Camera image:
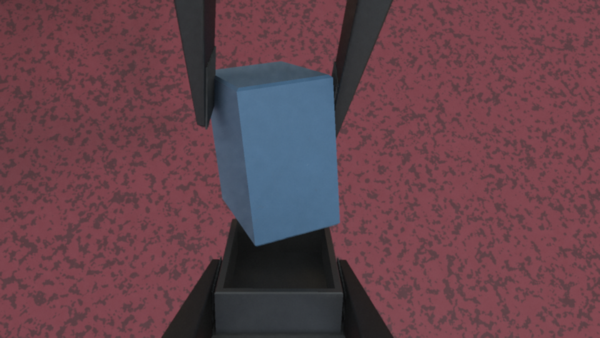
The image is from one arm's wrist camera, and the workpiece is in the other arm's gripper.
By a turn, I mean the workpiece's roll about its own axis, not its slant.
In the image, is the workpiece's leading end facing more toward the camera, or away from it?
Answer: away

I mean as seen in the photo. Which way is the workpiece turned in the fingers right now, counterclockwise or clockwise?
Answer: counterclockwise
